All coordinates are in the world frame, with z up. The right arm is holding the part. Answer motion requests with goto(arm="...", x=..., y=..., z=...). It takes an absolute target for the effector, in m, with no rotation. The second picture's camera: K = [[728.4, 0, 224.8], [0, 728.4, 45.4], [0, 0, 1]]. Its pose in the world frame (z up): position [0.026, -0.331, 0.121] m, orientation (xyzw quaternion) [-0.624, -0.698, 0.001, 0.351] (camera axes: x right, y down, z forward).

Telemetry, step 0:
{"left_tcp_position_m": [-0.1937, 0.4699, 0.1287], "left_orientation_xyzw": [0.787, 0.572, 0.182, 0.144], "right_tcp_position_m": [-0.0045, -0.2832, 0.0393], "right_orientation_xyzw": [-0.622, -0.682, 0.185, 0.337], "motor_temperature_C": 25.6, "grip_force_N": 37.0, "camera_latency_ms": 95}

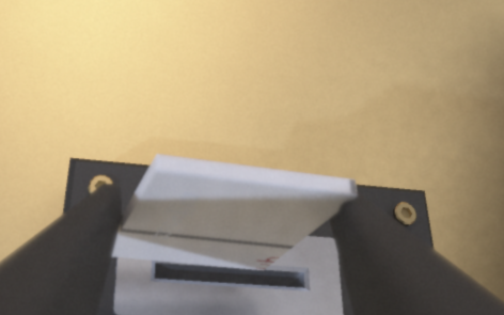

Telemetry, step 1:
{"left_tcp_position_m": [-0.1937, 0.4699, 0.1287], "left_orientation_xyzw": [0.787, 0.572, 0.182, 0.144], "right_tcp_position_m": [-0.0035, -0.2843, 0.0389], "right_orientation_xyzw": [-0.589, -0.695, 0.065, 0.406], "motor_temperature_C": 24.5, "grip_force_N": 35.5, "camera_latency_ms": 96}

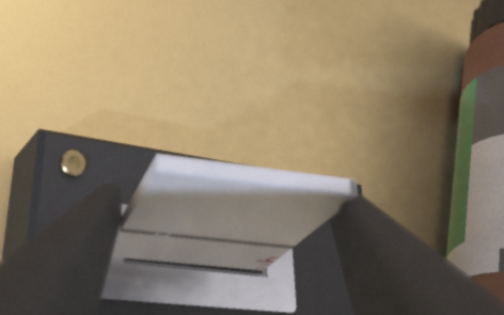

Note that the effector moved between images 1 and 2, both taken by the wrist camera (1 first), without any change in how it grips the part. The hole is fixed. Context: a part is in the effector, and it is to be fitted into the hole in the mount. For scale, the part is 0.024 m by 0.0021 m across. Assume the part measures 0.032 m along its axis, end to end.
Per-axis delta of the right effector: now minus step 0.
[0.0010, -0.0011, -0.0004]

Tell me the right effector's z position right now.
0.0389
